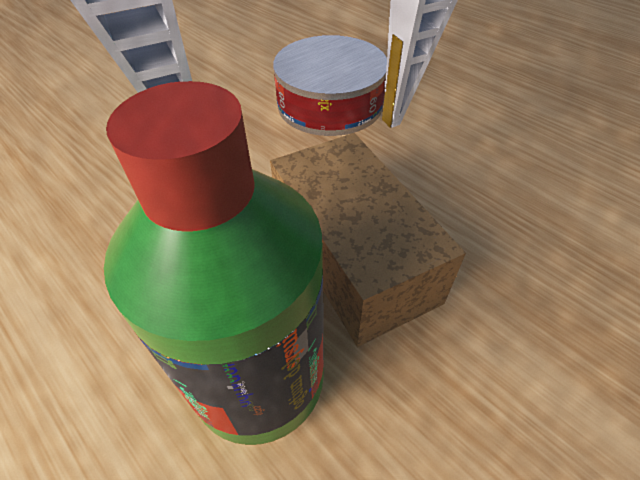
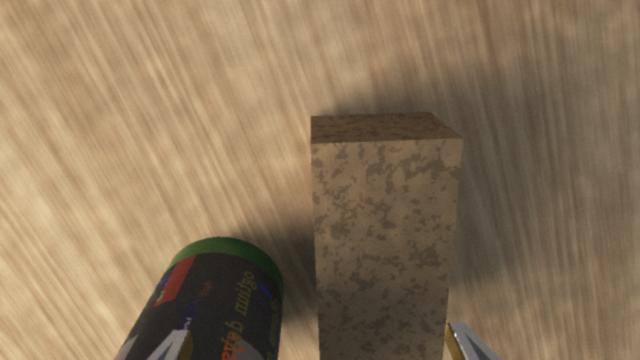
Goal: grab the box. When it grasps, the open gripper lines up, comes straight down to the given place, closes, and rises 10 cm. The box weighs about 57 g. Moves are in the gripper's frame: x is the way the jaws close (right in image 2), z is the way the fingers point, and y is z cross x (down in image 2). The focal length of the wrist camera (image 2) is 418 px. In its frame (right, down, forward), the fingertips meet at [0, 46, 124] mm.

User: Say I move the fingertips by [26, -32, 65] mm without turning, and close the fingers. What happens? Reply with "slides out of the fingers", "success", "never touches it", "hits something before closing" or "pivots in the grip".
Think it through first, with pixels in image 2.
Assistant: Open fingertips: [286, 162] and [467, 157]
Their height above the table: 19 mm
Way in: clear.
The fingers overlap it by 25 mm from their tips.
Width at the pads: 52 mm
Once gripped, the pads press on it head-on.
Weight: about 57 g
Center of mass: [375, 236], 34 mm horizontally from the middle of where it's gripped
The pads can hold that.
Answer: success
